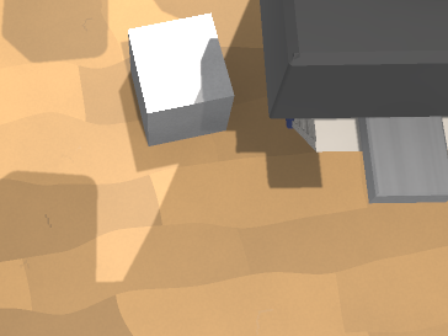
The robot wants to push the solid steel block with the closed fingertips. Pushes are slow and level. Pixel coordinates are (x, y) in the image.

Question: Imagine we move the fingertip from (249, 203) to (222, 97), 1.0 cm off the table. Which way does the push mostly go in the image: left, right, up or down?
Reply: up

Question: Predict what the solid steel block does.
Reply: It slides, and turns counterclockwise by about 35° (seen from above).
